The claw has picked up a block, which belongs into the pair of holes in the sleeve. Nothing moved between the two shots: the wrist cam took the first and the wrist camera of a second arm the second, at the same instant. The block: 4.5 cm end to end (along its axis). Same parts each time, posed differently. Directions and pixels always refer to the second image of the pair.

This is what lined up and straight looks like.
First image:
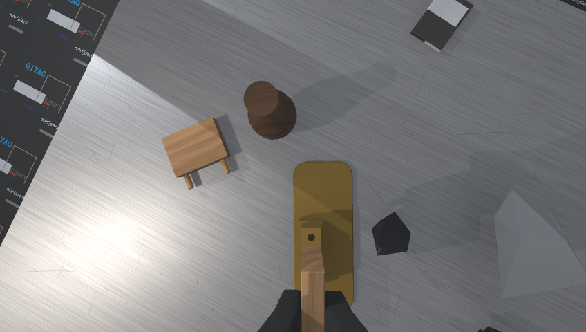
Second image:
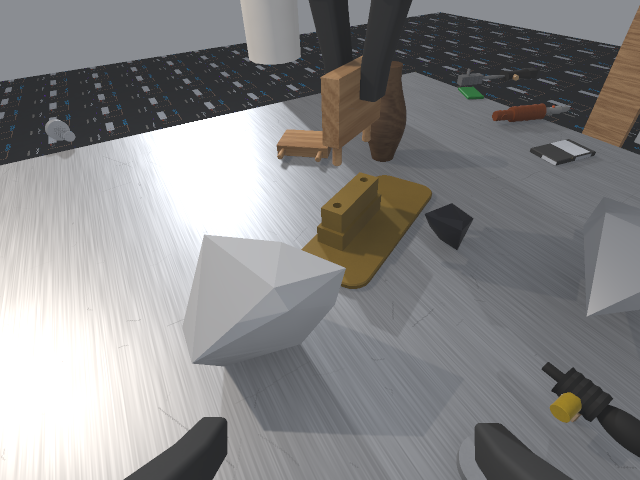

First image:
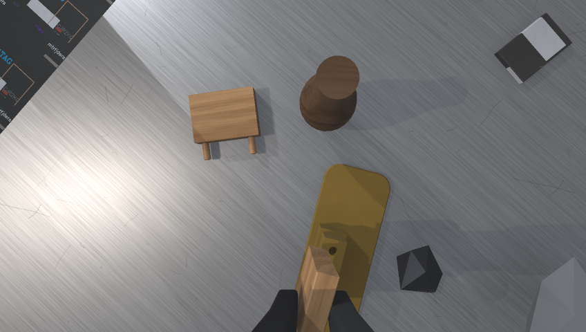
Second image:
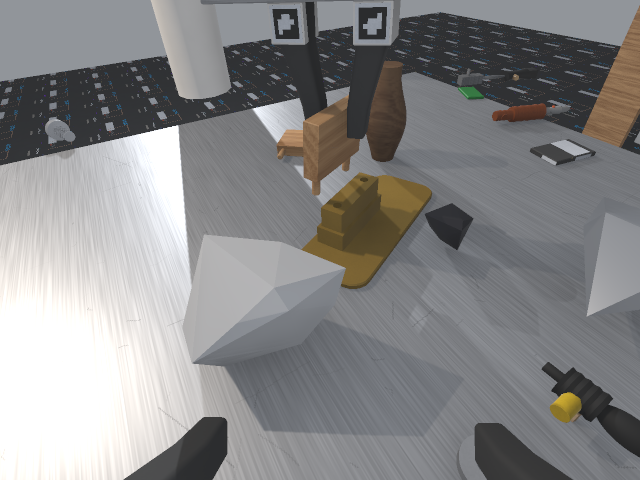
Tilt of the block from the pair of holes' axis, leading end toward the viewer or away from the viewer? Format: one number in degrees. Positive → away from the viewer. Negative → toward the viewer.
+2.1
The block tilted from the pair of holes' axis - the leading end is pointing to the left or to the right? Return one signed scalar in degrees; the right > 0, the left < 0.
-3.7
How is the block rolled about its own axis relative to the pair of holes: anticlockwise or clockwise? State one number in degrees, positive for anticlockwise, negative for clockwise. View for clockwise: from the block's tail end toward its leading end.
-1.3
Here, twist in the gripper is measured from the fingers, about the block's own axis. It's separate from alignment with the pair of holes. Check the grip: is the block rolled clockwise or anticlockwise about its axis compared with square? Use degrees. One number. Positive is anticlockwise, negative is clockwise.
-16.4
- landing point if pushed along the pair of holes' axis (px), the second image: [331, 187]
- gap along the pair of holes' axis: 4.0 mm

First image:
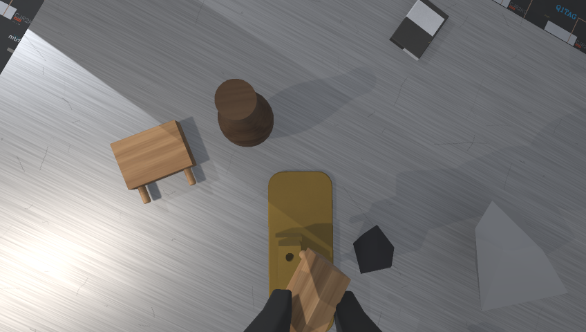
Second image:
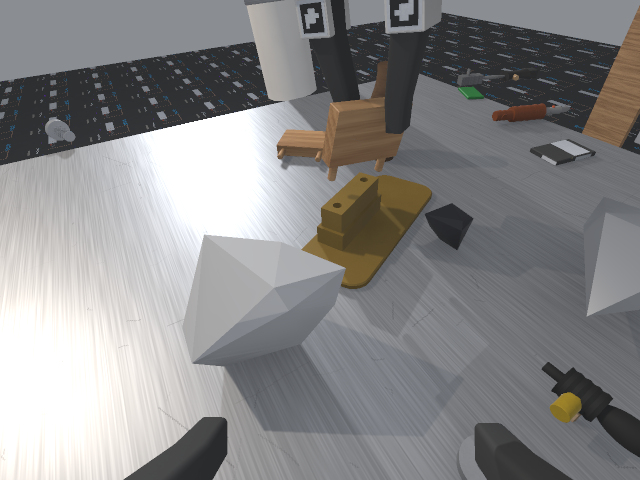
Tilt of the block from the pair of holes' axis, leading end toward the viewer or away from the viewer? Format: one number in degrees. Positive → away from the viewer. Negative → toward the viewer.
+5.7
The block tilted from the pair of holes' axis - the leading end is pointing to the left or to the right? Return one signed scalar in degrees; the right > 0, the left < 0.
-9.8
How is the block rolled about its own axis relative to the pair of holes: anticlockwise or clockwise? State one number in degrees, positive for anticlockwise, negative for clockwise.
-30.8
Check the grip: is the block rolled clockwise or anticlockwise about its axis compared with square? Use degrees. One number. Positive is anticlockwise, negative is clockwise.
-30.8
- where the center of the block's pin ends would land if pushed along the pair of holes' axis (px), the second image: [354, 186]
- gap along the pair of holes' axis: 8.4 mm

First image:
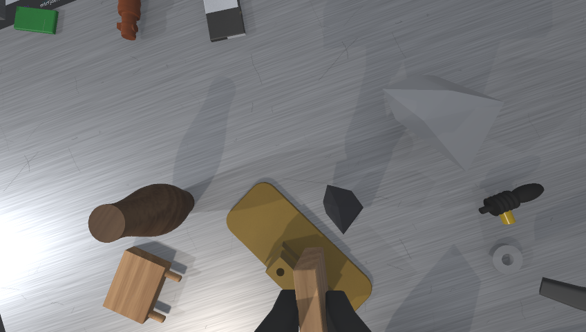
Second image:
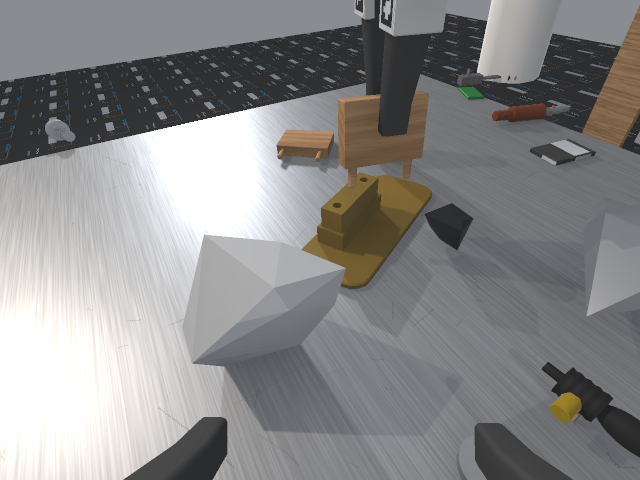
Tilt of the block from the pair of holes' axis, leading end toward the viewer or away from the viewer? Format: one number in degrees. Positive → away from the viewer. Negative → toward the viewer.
-8.8
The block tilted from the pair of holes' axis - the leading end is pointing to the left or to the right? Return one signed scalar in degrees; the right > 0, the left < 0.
+1.4
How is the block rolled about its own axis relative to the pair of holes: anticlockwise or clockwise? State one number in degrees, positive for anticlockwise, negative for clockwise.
-39.2
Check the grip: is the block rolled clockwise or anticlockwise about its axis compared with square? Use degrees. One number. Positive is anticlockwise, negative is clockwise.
+6.4
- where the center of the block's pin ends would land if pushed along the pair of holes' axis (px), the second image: [377, 201]
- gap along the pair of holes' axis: 13.0 mm

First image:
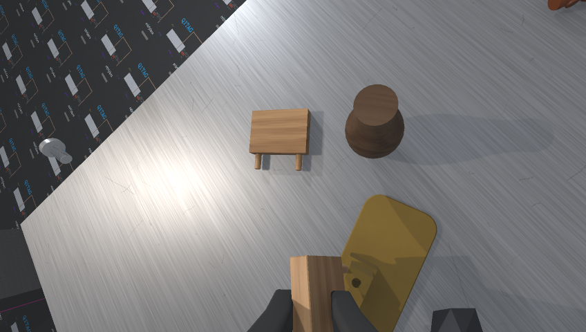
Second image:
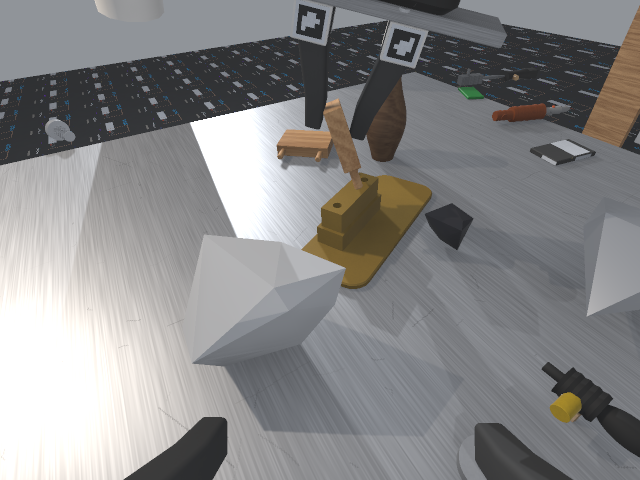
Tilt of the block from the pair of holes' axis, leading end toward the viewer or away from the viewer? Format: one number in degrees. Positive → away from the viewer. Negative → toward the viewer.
-12.7
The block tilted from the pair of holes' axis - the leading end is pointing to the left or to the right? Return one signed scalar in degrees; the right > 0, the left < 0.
+19.9
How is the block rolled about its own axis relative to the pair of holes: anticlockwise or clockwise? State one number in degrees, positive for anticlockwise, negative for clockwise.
+34.9
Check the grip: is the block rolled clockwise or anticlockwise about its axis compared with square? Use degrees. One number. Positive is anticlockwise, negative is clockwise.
+4.5
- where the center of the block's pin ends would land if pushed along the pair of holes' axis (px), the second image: [356, 186]
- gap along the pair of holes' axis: 4.9 mm
